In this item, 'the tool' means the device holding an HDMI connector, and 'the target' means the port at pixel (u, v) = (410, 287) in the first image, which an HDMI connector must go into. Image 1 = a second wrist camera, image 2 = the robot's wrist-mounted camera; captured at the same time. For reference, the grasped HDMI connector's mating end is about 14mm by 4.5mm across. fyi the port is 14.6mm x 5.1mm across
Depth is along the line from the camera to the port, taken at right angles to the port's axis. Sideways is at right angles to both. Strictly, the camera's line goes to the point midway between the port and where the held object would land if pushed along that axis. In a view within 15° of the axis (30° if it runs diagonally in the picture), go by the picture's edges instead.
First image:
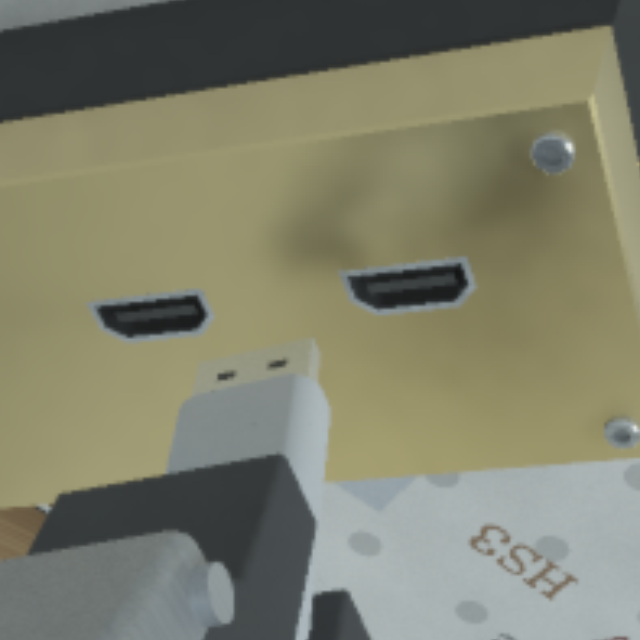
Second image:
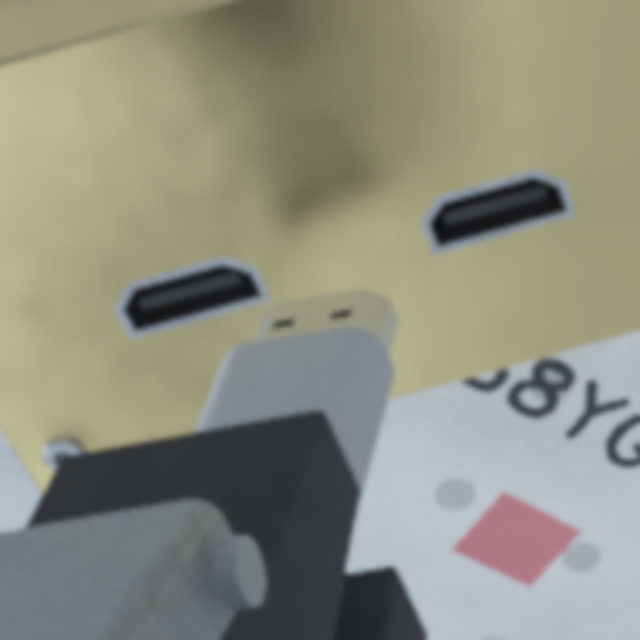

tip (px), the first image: (262, 363)
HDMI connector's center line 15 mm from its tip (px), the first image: (249, 444)
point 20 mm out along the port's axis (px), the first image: (371, 391)
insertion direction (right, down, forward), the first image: [0.14, -0.71, 0.69]
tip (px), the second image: (328, 312)
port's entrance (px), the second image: (188, 295)
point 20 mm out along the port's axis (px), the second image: (176, 405)
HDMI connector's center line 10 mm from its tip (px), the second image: (308, 372)
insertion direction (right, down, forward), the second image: [-0.14, -0.66, 0.74]
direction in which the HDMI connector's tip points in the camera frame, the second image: [0.06, -0.69, 0.73]
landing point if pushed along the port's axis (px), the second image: (328, 251)
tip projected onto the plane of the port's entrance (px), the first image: (290, 305)
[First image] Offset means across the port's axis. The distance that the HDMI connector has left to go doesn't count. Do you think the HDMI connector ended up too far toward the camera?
No
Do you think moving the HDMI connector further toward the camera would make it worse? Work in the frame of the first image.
No
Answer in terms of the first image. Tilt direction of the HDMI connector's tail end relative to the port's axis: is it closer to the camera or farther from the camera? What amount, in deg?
closer, 6.3 deg
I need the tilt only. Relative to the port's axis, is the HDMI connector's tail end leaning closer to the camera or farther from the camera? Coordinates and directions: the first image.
closer
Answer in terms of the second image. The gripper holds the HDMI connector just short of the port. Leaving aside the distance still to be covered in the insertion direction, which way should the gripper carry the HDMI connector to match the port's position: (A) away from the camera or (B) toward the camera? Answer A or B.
A
